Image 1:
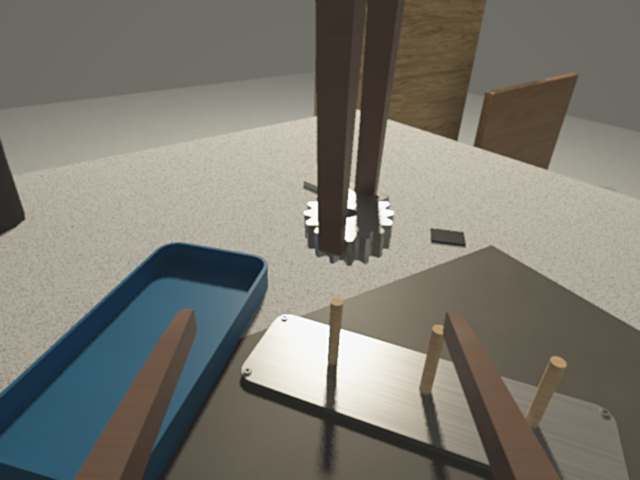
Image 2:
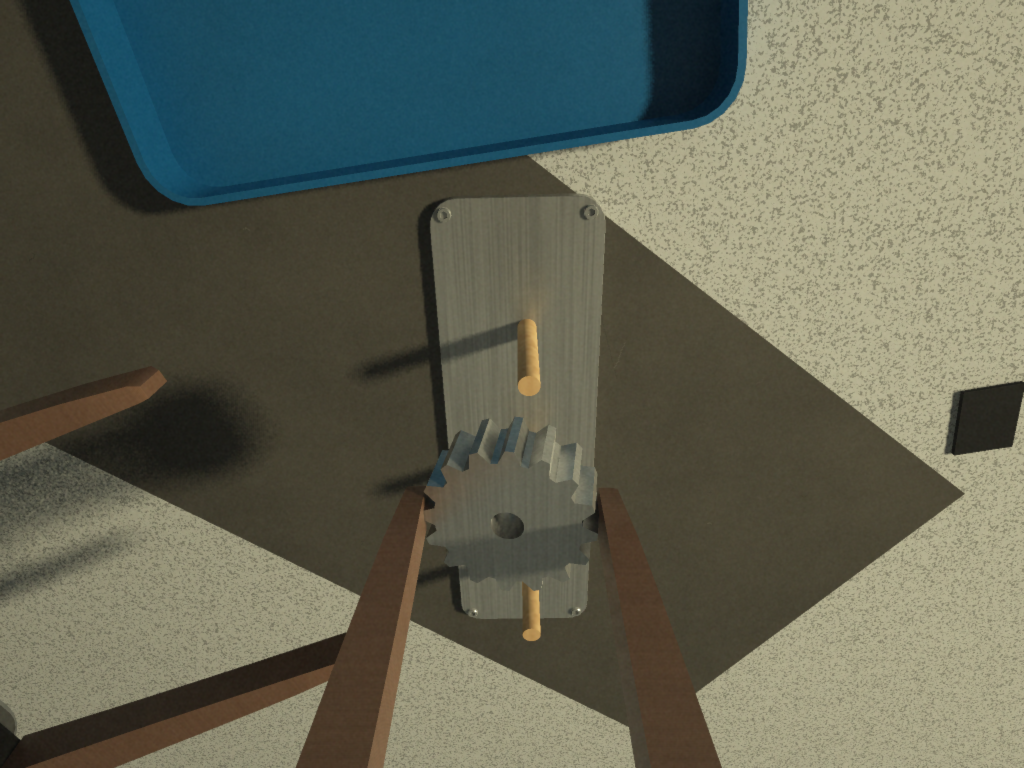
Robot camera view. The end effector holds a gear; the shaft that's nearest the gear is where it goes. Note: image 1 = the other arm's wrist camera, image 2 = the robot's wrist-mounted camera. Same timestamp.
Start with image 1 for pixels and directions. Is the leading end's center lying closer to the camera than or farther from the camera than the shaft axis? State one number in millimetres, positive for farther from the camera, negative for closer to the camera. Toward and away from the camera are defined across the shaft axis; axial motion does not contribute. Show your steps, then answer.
Image 1: leading end at (348, 237), shaft at (336, 301)
Image 2: leading end at (516, 487), shaft at (529, 386)
Let g be the gap along the axis, d the offset away from image 1's camera, and s the offset to the right in image 1
s ≈ 3.4 mm
In image 1 it looks 32.6 mm out along the axis: 0.78 g + 0.63 d - 0.01 s = 32.6
In image 2 it looks -4.3 mm across the axis (right is positive): 0.97 d + 0.26 s = -4.3
Solving: g = 46.2 mm, d = -5.3 mm
Answer: -5.3
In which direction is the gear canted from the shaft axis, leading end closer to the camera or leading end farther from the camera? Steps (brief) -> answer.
If it were straight, the gear would be seen about 59° from end-on
It's seen about 51° from end-on
Its rear end leans 59 - 51 = 8° closer to the camera, so its leading end points farther from the camera
Answer: farther
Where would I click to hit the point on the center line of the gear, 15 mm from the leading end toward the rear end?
(348, 212)
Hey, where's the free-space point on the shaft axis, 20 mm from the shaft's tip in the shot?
(338, 272)
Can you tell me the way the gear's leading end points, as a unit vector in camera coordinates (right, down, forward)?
[0.02, 0.78, 0.63]
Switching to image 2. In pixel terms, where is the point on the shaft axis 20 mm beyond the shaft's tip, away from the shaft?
(530, 418)
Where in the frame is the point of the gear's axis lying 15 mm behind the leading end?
(507, 525)
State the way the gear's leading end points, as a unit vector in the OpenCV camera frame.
[0.15, -0.47, 0.87]
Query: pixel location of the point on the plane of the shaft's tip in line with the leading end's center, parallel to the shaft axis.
(516, 399)
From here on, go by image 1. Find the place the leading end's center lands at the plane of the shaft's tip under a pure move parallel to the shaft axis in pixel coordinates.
(342, 307)
